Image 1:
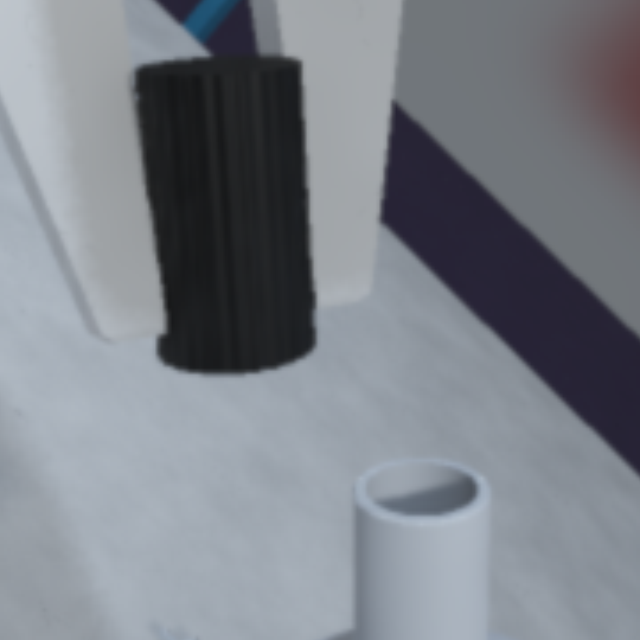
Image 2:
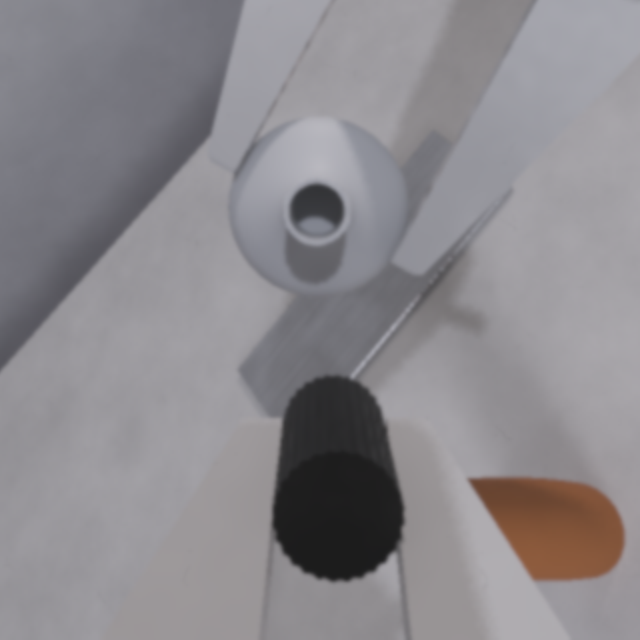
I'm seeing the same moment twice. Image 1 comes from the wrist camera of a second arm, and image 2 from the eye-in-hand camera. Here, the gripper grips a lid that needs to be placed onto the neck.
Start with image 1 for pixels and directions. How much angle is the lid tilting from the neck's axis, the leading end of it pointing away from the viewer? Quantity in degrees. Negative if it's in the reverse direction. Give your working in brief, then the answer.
If it were straight, the lid would be seen about 68° from end-on
It's seen about 71° from end-on
Its rear end leans 71 - 68 = 3° away from the viewer, so its leading end points toward the viewer
=> -3
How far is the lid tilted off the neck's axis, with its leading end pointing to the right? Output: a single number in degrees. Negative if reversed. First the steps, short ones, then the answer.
Leading end at (237, 347)
20 mm back along its center line: (223, 142)
If it were straight, that would be at (230, 144)
The difference has a component of 7.1 px to the left
At about 10.9 px/mm, that's 7.1 / 10.9 = 0.7 mm
Its rear end leans asin(0.7 / 20) = 2° that way, so its leading end points to the right
=> 2
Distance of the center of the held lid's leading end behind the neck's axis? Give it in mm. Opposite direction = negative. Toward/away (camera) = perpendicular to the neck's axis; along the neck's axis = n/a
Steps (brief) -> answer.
Leading end at (237, 347), neck at (421, 488)
Gap along the axis ≈ 0.6 mm
Pushed straight on, it lands at (237, 353)
Its miss has a component of 137.3 px away from the viewer
Scale that way ≈ 4.88 px/mm
Offset = 137.3 / 4.88 = 28.1 mm
=> 28.1
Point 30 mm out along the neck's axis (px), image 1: (424, 100)
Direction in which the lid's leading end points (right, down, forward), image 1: [0.04, 0.97, 0.23]
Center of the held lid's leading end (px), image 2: (333, 424)
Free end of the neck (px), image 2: (316, 211)
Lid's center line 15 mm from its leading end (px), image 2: (335, 468)
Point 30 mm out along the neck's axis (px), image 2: (313, 221)
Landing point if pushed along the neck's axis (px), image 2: (333, 423)
